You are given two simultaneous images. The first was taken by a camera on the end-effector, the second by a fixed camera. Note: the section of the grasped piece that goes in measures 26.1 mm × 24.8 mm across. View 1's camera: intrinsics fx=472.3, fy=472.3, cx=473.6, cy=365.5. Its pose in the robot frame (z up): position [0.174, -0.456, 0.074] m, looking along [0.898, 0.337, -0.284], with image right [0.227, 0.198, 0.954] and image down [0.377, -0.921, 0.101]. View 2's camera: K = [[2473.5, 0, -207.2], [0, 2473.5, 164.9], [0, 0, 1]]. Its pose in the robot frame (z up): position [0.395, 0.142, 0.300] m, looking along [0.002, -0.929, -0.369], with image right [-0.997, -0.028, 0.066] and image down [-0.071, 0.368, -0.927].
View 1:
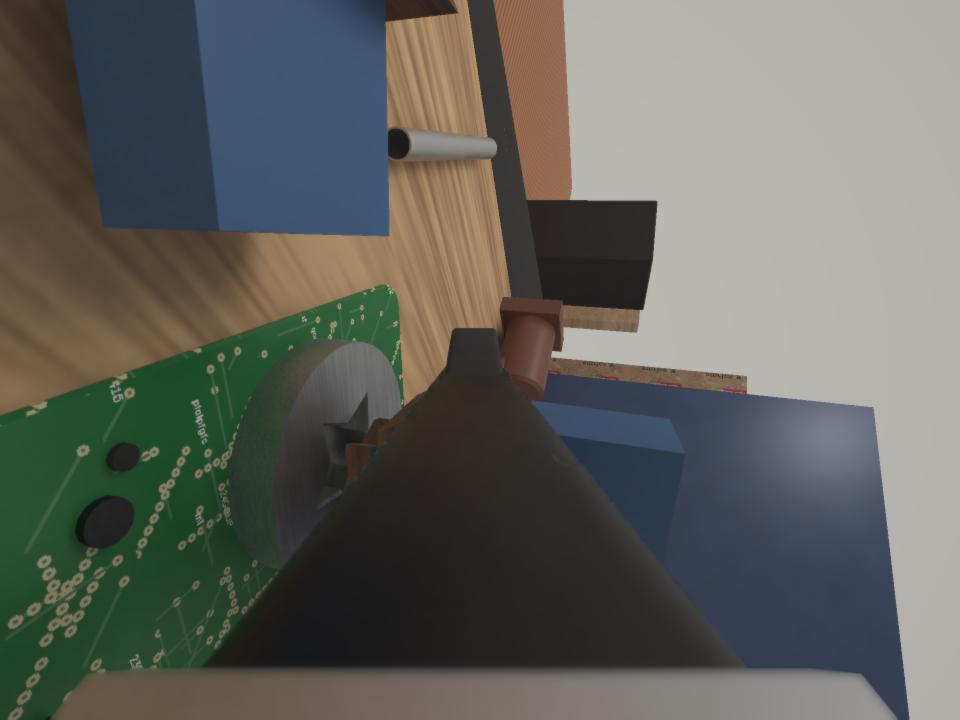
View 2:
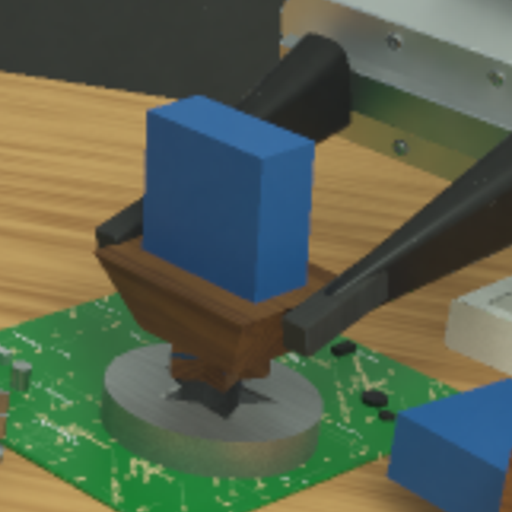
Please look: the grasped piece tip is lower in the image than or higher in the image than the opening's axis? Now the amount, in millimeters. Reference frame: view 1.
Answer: 3.3 mm lower

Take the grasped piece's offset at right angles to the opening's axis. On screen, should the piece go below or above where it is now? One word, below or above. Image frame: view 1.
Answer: above

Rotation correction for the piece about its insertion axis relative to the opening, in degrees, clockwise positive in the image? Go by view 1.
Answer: -5

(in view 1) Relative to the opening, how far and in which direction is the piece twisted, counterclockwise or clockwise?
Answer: It's twisted 5° clockwise.

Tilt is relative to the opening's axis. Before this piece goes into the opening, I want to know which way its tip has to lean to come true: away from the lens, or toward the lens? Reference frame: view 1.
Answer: Away from the lens
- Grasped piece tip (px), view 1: (360, 470)
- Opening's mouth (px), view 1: (351, 455)
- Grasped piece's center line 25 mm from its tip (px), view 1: (459, 488)
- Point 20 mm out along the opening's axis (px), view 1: (425, 468)
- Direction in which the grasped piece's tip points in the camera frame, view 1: [-0.97, -0.12, 0.20]
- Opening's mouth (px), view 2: (213, 390)
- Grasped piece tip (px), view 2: (217, 370)
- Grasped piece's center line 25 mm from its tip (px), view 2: (221, 284)
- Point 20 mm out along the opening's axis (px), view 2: (223, 321)
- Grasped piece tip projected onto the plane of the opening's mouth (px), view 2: (215, 384)
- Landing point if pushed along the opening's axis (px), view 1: (345, 468)
